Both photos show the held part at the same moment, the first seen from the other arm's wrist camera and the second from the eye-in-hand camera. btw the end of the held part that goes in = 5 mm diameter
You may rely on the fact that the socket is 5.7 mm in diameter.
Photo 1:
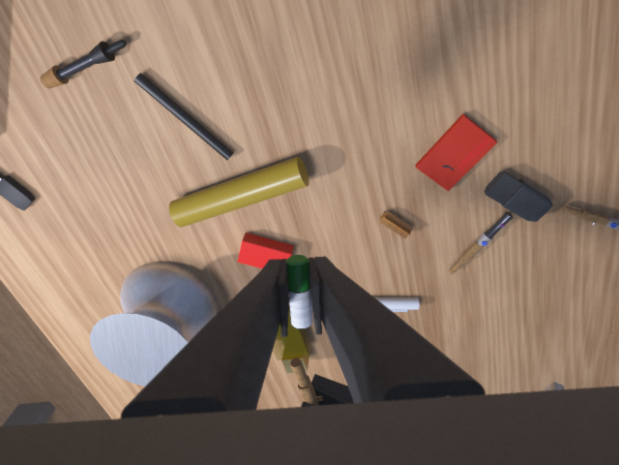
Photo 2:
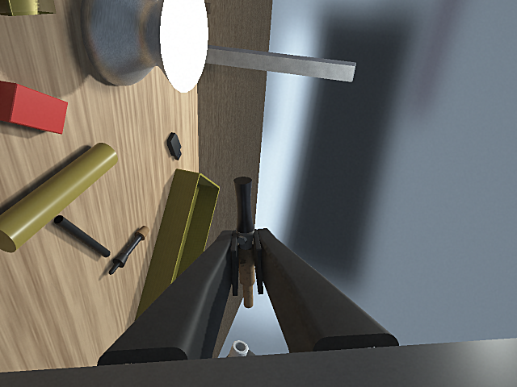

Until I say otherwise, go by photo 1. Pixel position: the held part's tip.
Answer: (295, 362)
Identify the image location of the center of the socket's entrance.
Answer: (302, 322)
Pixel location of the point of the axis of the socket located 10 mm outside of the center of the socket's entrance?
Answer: (303, 343)
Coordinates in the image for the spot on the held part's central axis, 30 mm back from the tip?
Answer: (310, 399)
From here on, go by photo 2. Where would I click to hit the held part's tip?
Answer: (248, 304)
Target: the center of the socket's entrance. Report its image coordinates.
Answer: (240, 346)
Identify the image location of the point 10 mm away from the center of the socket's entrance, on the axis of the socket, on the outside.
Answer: (245, 332)
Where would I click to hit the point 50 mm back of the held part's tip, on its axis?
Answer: (244, 221)
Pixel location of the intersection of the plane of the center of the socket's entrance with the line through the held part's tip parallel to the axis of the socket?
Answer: (236, 336)
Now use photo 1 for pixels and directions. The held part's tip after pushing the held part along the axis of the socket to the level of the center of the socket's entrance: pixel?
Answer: (291, 317)
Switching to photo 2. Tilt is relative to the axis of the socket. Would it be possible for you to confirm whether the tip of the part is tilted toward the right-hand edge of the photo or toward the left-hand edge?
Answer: It is tilted toward the right-hand edge.
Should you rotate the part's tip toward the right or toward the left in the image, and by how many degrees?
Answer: Toward the left, 17.0°
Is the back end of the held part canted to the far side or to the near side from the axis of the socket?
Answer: Near side
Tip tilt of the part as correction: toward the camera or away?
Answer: As correction, the tip should be tilted 7.2° toward the camera.
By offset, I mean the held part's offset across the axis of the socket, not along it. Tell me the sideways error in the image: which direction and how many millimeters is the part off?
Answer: Left, 4 mm
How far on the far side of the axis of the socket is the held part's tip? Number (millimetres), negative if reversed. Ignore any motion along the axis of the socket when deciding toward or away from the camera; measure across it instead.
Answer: +5
